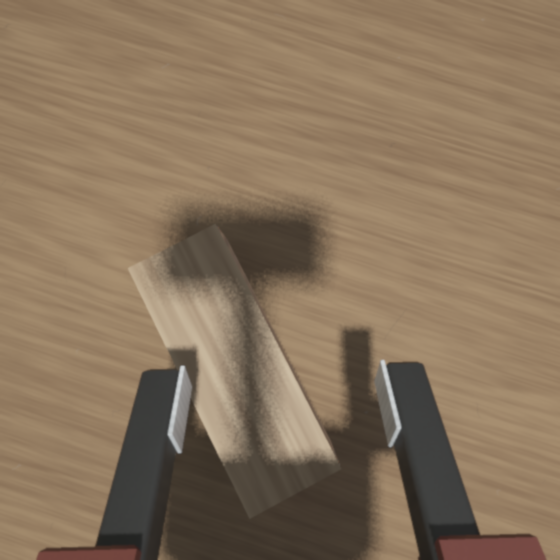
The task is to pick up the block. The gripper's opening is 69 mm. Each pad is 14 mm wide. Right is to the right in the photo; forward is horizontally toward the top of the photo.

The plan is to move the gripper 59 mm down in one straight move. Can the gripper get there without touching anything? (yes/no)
no

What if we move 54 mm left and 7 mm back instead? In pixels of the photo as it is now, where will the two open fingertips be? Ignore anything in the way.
(39, 394) and (229, 389)

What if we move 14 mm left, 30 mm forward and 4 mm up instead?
(149, 294) and (339, 289)
